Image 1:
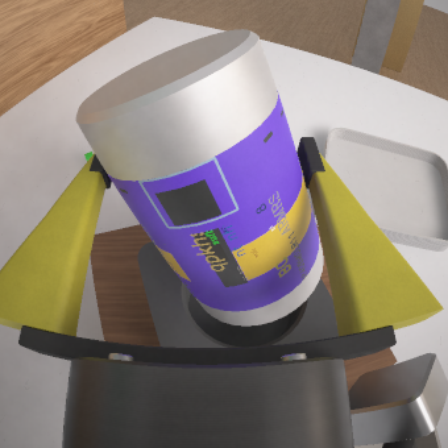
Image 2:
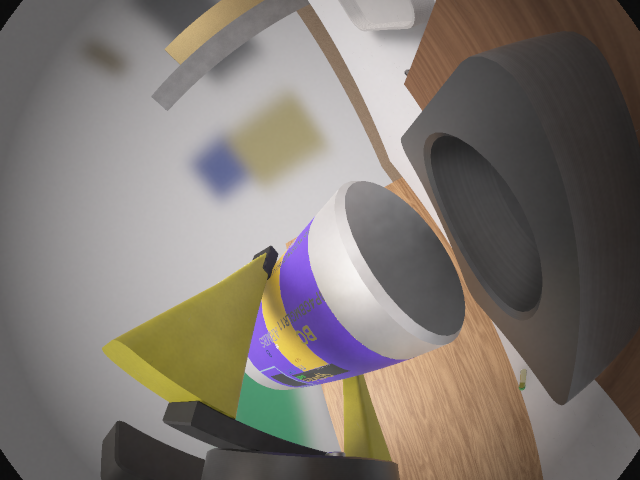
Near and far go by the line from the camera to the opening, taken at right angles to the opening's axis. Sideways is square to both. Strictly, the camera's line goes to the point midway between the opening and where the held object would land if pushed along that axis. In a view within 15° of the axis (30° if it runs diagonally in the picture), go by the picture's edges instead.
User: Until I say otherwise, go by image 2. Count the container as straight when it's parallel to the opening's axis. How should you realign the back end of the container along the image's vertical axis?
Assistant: Tilt it up

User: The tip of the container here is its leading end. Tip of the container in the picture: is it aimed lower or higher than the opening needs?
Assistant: higher

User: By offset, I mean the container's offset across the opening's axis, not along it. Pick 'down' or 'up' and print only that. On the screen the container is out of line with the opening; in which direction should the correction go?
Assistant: down

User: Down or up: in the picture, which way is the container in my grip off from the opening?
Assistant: up

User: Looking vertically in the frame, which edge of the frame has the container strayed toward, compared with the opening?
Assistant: The top edge

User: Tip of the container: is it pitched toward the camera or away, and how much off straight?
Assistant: Toward, 27°
